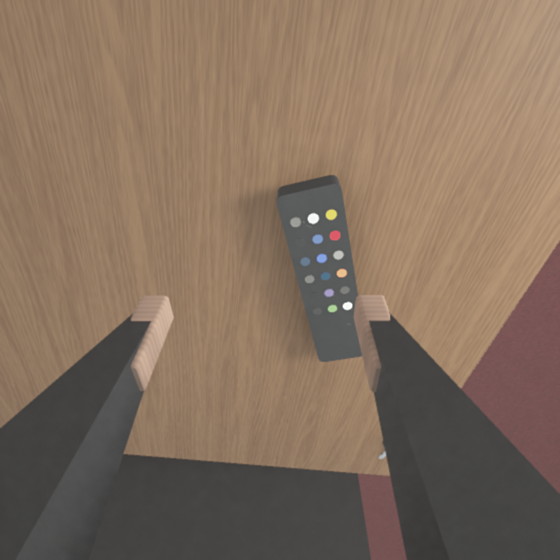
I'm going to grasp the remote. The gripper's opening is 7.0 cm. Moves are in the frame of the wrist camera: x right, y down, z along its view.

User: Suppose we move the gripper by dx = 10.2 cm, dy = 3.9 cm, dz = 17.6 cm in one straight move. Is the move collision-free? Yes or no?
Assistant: No

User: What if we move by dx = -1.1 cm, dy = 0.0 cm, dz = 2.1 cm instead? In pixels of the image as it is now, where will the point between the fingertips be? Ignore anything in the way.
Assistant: (240, 303)

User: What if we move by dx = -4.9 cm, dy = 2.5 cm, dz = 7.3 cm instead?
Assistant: (185, 340)

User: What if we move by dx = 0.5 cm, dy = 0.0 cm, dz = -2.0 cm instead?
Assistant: (275, 311)
